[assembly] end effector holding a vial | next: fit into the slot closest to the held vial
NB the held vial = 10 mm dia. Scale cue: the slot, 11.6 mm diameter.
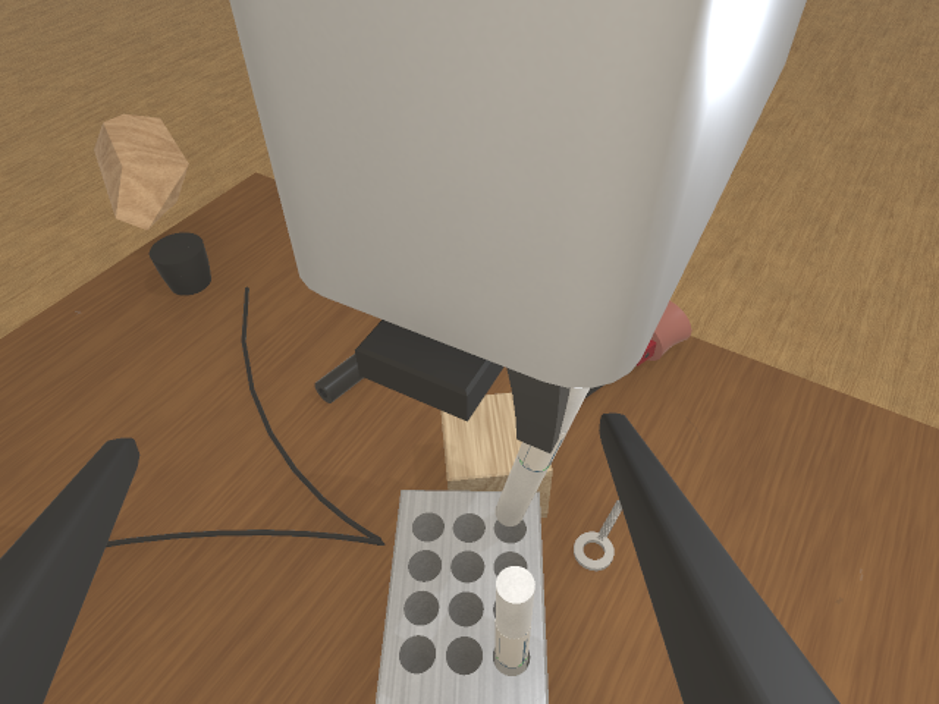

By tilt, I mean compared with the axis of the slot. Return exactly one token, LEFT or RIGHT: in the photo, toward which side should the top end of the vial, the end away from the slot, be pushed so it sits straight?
LEFT
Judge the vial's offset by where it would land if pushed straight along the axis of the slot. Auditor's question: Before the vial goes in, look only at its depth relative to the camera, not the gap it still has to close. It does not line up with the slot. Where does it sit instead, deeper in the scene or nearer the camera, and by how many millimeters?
Deeper in the scene, 1.5 mm
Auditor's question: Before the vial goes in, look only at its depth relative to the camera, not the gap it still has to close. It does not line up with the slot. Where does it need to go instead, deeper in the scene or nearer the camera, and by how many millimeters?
Nearer the camera, 1.5 mm
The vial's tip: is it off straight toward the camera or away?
Away, by 9°.
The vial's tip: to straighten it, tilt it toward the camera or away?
Toward, by 9°.
